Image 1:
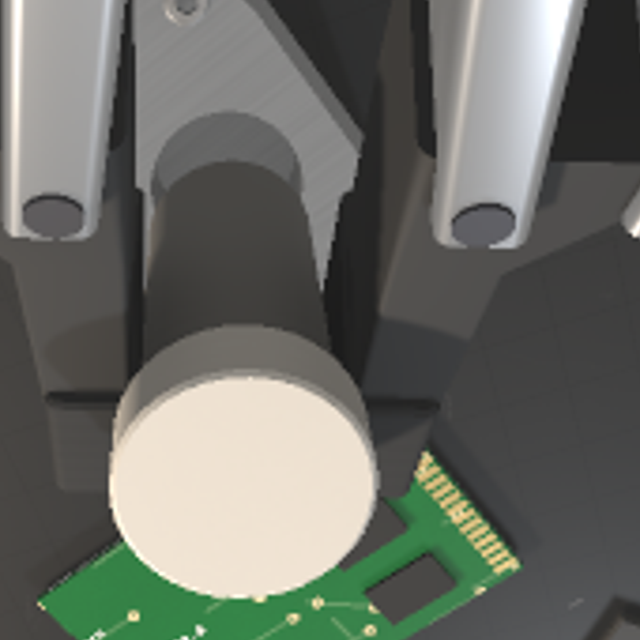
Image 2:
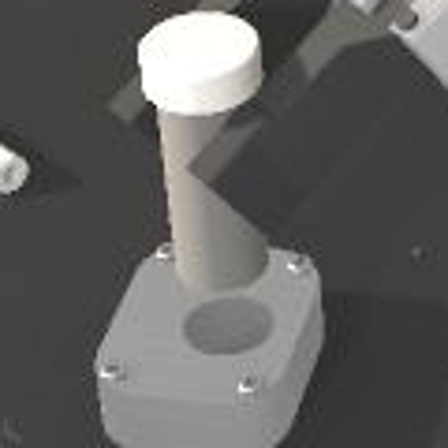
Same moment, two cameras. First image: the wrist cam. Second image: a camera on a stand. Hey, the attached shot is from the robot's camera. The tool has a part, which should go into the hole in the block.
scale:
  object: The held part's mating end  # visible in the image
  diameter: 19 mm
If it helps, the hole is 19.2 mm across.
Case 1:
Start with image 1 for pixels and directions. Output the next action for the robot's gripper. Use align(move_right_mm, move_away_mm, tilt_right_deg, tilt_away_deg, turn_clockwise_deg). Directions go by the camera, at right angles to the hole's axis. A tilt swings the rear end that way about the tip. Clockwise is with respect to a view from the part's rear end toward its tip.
align(0.0, 0.0, 0, 0, 0)
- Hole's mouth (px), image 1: (226, 187)
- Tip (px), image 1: (229, 239)
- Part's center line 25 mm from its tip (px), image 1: (234, 334)
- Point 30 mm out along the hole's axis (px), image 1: (232, 286)
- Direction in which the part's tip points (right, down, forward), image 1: [0.02, -0.59, 0.81]
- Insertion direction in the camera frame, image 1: [0.02, -0.59, 0.81]
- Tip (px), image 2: (222, 263)
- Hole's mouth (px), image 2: (228, 325)
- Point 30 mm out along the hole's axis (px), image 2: (217, 214)
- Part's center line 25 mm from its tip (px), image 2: (212, 168)
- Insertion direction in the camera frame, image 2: [-0.04, 0.83, 0.56]
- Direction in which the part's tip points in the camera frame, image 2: [-0.04, 0.83, 0.55]
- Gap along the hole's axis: 17.0 mm
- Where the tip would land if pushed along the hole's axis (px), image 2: (228, 325)
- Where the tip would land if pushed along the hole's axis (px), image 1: (226, 187)
